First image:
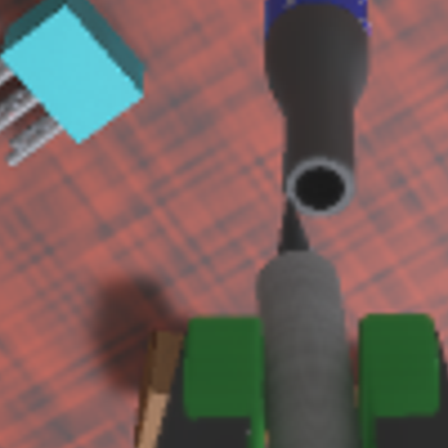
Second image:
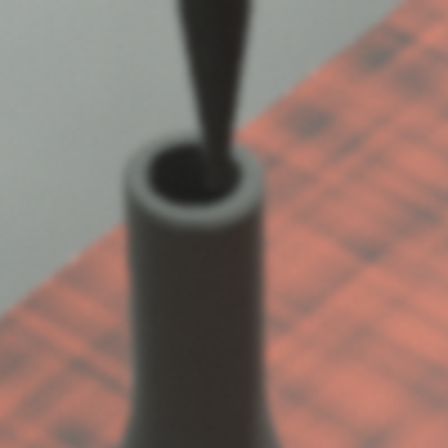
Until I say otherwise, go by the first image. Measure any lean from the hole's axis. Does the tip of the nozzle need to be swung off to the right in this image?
Yes.
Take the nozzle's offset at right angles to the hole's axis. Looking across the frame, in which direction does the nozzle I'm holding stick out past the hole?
To the left.
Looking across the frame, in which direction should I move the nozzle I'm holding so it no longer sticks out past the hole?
To the right.
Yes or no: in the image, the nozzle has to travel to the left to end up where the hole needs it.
No
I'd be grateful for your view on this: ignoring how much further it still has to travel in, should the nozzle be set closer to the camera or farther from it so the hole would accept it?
closer
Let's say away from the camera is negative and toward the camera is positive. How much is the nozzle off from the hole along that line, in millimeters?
-0.6 mm
